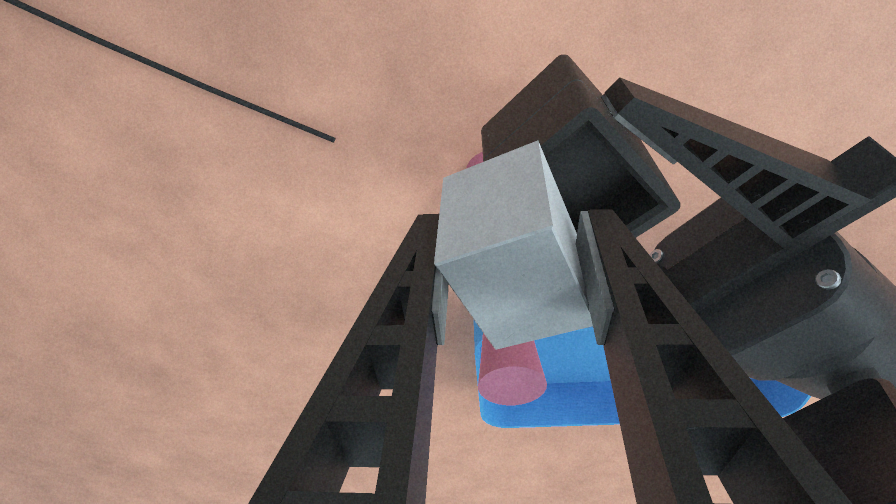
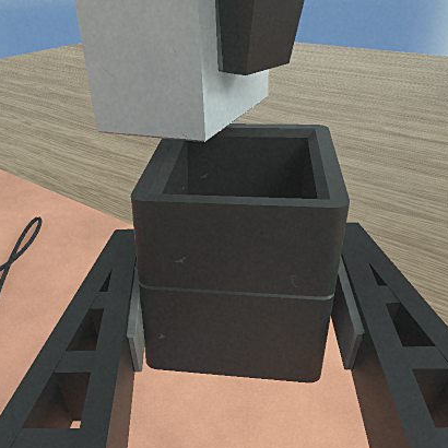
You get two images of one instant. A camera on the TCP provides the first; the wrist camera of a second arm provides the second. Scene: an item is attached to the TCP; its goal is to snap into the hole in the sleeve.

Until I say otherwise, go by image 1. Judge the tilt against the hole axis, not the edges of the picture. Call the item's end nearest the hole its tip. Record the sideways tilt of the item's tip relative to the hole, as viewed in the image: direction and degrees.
Right, 2.6°
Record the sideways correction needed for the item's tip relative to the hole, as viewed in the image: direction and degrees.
Left, 2.6°
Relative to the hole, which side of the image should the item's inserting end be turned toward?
Left
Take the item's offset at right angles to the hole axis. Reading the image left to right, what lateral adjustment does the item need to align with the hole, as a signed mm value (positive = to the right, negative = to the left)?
+13 mm
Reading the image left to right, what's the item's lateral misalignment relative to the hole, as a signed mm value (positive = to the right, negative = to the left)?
-13 mm
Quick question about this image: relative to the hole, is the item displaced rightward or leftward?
It's displaced leftward.
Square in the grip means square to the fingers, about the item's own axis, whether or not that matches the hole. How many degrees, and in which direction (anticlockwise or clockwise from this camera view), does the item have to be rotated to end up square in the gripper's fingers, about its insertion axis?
22.4°, clockwise
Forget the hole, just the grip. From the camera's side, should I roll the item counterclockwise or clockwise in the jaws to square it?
clockwise
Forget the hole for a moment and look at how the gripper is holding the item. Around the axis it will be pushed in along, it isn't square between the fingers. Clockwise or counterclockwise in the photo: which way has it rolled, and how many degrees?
counterclockwise, 22.4 degrees
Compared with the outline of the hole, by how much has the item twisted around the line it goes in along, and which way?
Clockwise, 20.2°.
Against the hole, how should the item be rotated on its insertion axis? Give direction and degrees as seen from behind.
Anticlockwise 20.2°
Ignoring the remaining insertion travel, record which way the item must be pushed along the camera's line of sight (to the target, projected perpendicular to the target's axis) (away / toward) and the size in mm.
Away, 5 mm
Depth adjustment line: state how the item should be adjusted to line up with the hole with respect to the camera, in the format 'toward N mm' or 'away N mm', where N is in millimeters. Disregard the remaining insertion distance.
away 5 mm
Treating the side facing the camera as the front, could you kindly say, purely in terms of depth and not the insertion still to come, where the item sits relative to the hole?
In front of it
